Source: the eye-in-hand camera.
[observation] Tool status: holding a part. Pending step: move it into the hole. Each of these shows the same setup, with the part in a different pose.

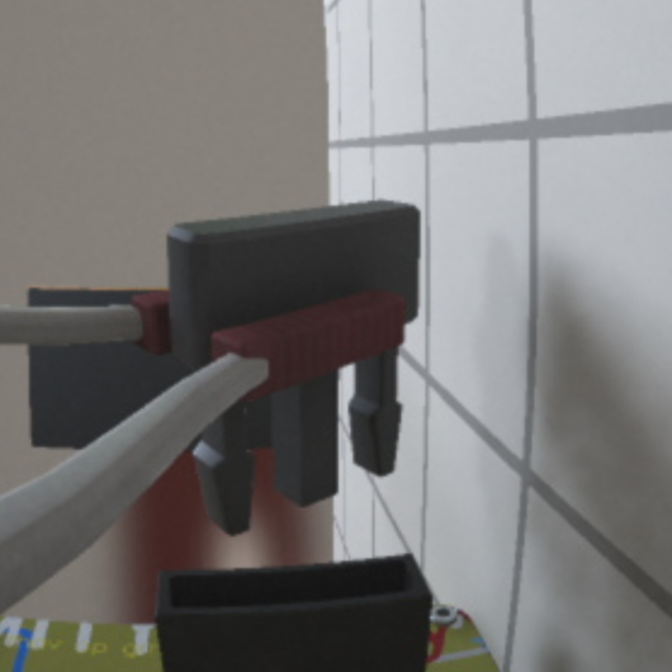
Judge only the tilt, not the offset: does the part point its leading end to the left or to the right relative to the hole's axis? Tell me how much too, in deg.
0°
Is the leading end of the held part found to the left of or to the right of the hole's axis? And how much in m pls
Right, 0.0023 m
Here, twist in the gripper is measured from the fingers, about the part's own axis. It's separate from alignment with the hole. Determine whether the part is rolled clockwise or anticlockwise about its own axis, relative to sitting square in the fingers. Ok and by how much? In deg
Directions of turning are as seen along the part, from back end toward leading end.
Clockwise, 6°
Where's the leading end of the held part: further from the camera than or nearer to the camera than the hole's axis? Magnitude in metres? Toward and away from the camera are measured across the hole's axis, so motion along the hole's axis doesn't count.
Further, 0.0104 m
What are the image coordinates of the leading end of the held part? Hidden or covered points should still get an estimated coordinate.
x=305, y=494
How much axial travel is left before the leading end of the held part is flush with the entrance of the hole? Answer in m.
0.0103 m

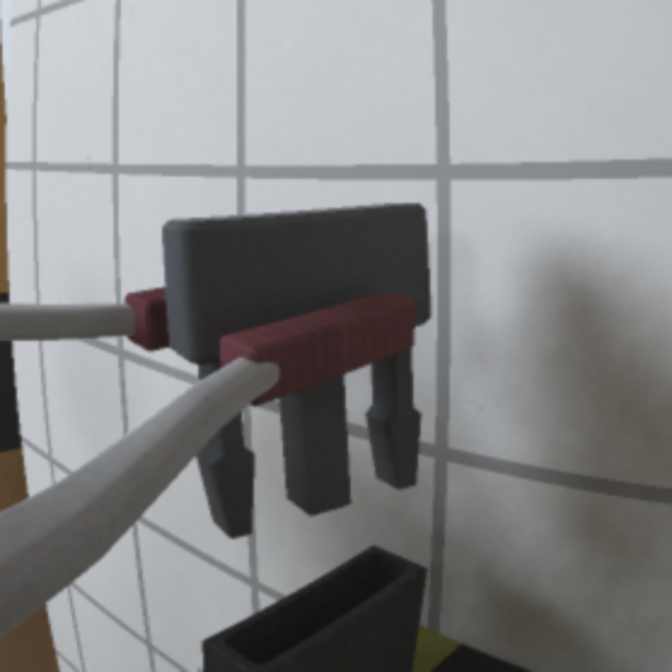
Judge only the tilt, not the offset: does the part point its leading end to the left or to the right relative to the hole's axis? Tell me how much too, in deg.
Right, 6°
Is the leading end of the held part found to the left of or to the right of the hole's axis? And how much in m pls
Left, 0.0019 m
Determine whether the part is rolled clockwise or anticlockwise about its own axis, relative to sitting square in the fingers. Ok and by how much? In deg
Clockwise, 14°
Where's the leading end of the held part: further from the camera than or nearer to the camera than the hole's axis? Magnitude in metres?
Further, 0.0024 m
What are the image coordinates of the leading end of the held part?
x=318, y=504
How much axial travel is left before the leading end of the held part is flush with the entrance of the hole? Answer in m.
0.0175 m

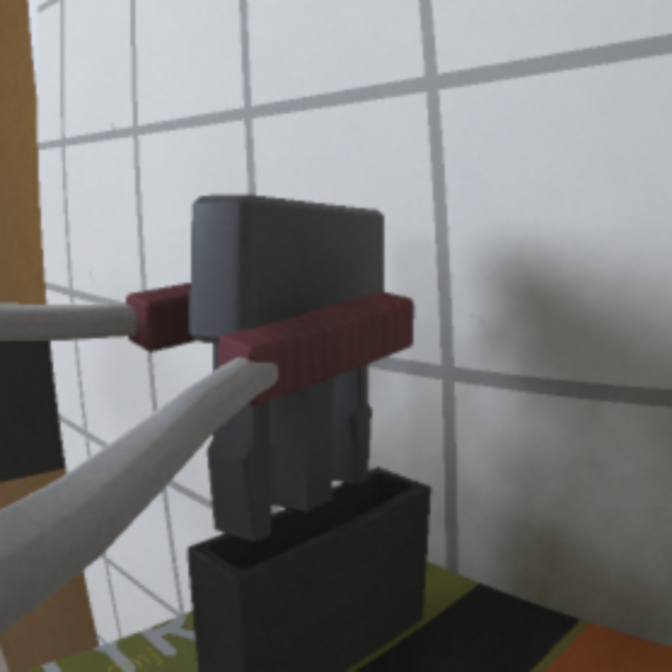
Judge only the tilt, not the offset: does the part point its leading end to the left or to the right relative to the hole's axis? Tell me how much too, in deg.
0°
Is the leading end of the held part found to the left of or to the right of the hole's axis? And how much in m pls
Left, 0.0028 m
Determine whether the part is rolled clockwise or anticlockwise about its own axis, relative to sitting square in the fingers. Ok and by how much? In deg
Anticlockwise, 15°
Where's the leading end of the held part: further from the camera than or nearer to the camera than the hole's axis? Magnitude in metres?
Nearer, 0.0017 m
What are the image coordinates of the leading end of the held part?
x=299, y=503
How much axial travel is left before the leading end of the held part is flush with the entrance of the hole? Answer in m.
0.0035 m

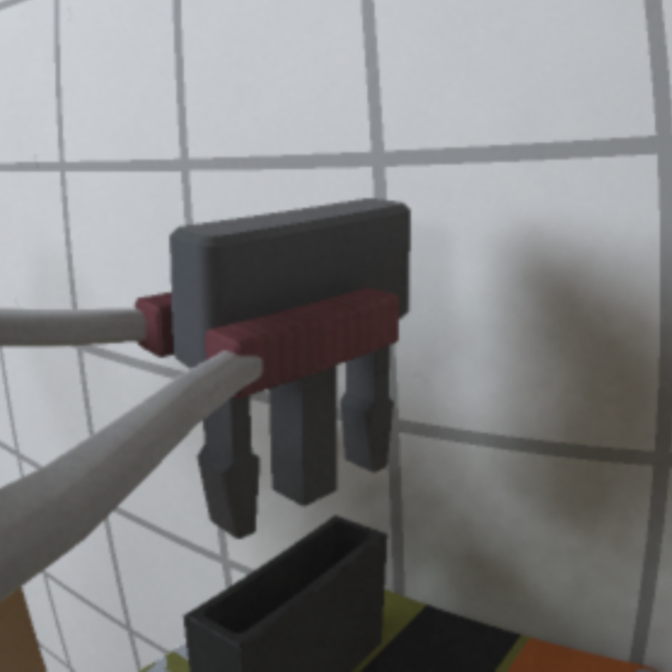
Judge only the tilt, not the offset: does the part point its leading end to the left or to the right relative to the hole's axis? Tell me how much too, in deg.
0°
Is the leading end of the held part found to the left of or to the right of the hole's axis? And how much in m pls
Right, 0.0018 m
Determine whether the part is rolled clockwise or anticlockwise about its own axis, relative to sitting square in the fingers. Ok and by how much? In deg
0°
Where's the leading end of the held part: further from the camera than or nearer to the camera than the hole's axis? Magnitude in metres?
Nearer, 0.0013 m
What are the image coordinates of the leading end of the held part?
x=304, y=492
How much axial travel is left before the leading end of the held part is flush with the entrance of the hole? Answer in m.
0.0171 m

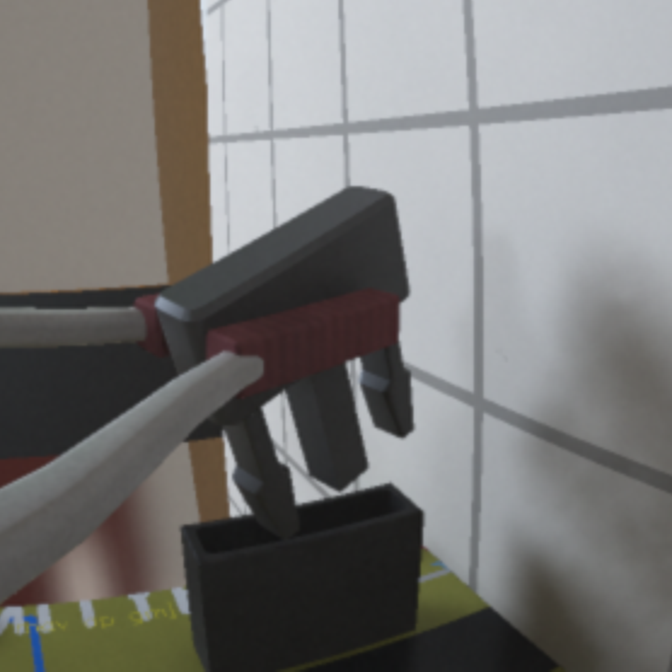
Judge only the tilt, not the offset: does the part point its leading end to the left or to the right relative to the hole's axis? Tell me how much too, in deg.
Right, 11°
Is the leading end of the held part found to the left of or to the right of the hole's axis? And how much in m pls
Right, 0.0057 m
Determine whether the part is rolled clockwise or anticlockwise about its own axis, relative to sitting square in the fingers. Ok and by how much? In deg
0°
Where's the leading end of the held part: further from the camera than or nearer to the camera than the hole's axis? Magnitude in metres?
Further, 0.0015 m
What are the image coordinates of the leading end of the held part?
x=339, y=474
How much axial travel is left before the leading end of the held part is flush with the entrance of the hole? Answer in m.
0.0085 m

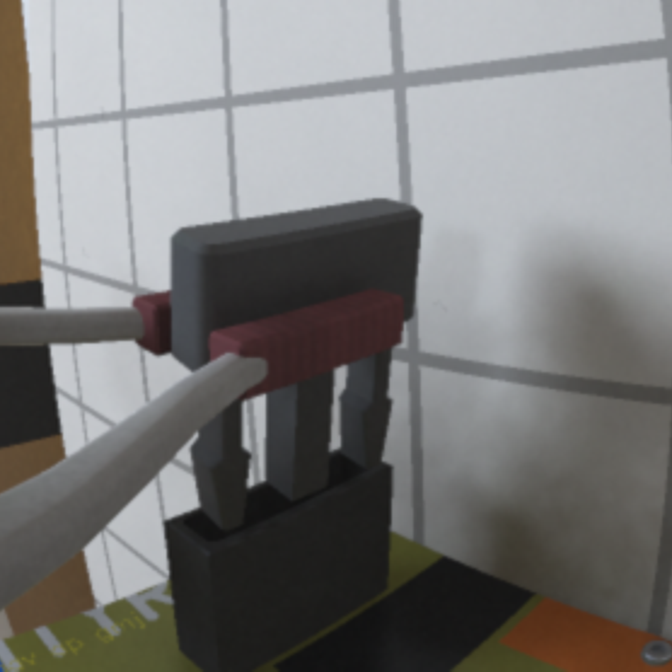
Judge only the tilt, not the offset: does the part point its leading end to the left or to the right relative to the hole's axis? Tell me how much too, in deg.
Left, 3°
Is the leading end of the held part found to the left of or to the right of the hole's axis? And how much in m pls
Right, 0.0016 m
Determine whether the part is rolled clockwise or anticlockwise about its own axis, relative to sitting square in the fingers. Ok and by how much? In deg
Clockwise, 4°
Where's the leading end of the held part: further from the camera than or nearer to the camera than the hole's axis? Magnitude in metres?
Nearer, 0.0023 m
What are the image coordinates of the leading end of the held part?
x=295, y=485
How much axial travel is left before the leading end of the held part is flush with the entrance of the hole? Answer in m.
0.0029 m

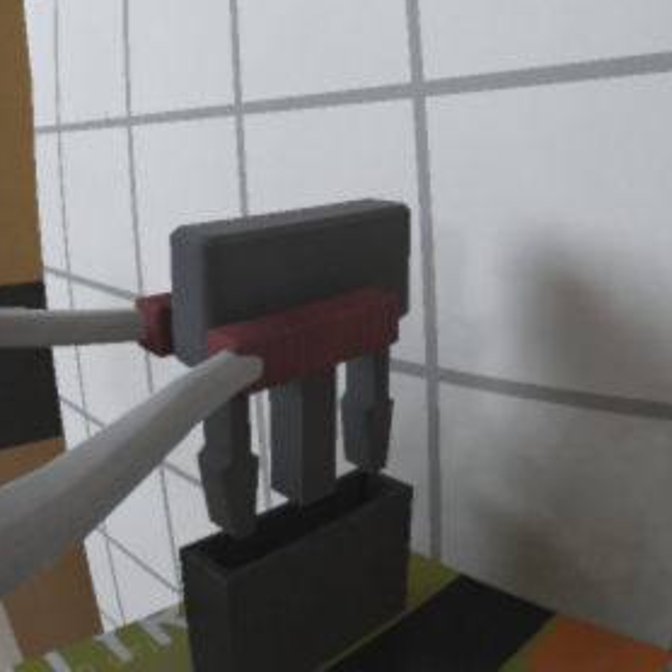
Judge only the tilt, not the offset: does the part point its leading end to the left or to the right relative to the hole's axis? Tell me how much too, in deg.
0°
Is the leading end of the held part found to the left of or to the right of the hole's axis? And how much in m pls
0.0000 m
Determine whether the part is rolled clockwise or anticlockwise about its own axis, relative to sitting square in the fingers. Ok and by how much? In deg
0°
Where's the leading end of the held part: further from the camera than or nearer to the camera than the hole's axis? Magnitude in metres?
0.0000 m
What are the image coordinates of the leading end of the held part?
x=303, y=493
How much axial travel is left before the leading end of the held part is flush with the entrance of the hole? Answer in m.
0.0046 m

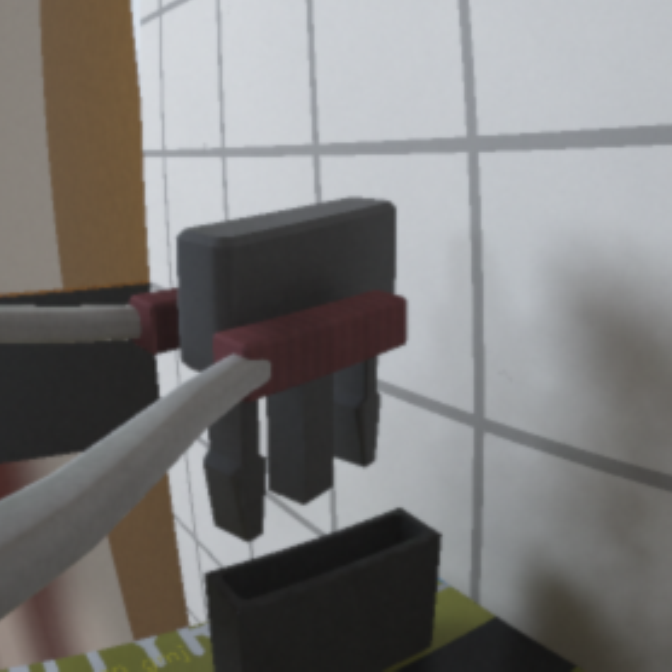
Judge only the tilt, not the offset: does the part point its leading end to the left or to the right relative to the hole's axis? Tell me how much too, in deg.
0°
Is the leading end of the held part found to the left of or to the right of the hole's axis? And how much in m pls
Left, 0.0041 m
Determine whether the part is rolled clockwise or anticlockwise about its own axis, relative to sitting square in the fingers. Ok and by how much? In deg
Anticlockwise, 8°
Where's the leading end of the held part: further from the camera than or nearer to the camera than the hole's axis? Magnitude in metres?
Nearer, 0.0022 m
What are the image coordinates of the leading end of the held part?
x=301, y=491
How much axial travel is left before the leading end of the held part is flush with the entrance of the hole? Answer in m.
0.0144 m
